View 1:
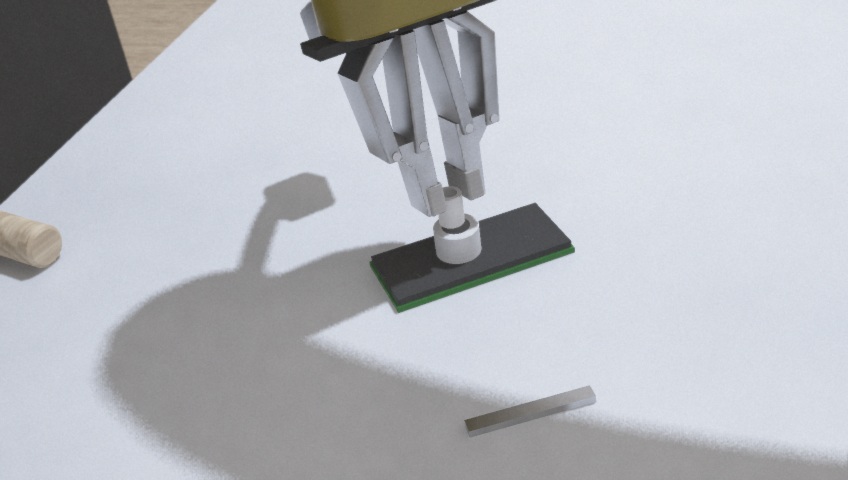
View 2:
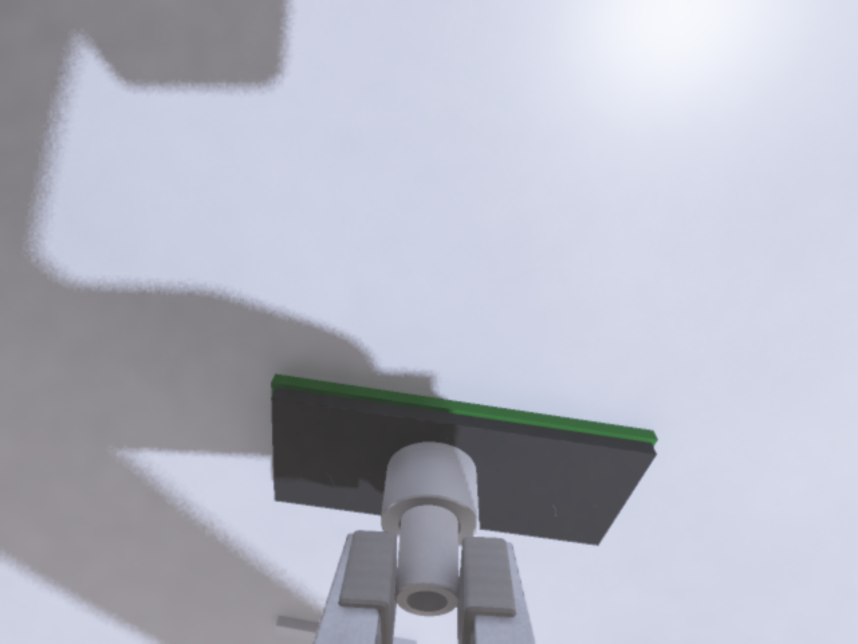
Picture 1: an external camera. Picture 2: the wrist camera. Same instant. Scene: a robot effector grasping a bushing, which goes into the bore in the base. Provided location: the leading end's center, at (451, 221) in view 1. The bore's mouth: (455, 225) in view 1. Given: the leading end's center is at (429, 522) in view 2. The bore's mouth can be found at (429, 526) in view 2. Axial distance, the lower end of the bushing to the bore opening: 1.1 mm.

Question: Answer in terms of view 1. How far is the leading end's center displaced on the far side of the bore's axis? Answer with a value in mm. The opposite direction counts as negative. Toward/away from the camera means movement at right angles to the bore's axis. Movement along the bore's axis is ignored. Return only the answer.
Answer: +3.1
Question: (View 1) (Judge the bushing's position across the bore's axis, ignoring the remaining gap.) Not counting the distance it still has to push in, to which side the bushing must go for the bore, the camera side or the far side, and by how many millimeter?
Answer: To the camera side, 3.1 mm.
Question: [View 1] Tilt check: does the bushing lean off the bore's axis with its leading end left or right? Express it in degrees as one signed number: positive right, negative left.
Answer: -1
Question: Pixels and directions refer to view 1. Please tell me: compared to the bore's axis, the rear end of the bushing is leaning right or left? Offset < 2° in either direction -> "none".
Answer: none
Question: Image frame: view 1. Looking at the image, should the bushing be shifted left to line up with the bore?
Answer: No
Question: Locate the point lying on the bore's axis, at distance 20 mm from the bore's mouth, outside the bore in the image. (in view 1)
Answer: (451, 194)
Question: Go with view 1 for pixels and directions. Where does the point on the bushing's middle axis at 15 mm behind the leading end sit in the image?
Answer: (449, 197)
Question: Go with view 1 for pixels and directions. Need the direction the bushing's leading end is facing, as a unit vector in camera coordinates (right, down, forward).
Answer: [0.11, 0.81, 0.58]
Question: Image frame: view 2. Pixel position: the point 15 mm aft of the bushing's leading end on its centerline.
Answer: (427, 587)
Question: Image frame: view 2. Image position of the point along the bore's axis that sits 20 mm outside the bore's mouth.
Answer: (426, 614)
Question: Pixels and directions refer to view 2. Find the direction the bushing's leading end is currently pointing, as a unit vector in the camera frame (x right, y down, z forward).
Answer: [0.04, -0.55, 0.83]
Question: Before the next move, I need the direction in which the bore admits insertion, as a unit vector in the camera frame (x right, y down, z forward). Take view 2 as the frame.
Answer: [0.05, -0.55, 0.84]
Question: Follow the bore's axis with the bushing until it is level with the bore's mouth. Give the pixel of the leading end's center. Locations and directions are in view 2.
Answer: (429, 518)
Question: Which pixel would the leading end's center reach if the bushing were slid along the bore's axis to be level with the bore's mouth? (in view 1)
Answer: (452, 222)
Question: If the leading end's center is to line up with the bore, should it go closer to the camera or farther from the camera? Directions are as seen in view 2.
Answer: farther
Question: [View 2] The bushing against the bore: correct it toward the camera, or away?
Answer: away
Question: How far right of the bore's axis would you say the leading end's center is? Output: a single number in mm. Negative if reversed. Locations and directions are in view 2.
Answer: -0.1
